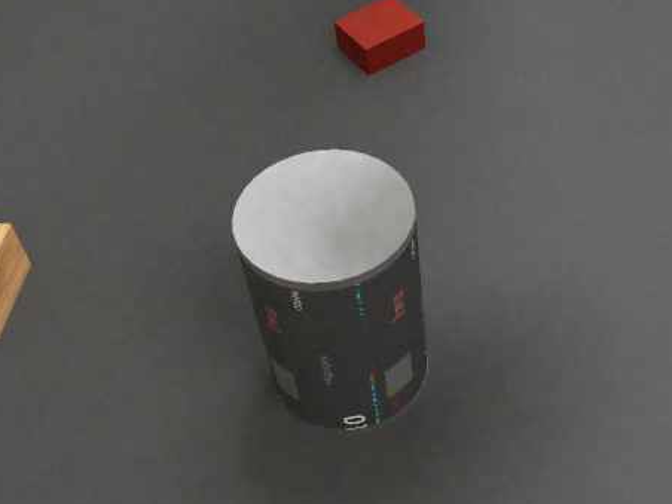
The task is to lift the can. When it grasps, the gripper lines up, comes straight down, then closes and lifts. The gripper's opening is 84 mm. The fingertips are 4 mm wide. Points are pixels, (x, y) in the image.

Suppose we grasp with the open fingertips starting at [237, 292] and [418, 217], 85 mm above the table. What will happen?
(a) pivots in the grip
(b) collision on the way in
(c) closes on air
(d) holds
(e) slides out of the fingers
d
